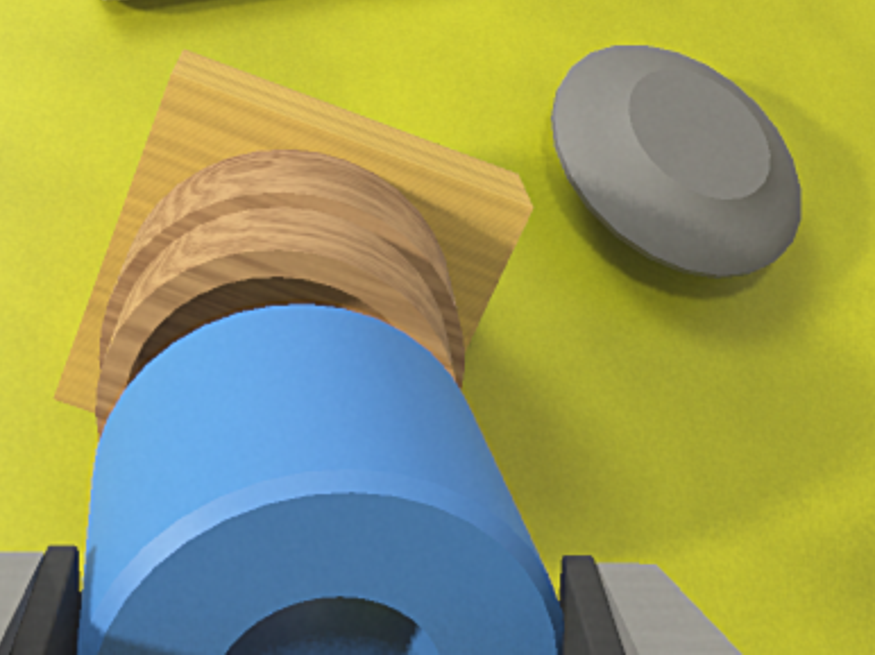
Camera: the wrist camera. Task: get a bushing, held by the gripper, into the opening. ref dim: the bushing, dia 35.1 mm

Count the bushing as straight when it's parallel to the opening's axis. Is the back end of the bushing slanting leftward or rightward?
It slants rightward.

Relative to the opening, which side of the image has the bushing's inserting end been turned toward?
Left

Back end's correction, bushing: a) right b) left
b

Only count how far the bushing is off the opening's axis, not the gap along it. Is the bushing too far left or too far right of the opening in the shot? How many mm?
Right, 1.7 mm

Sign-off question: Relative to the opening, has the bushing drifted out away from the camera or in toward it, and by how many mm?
In toward the camera, 12.8 mm
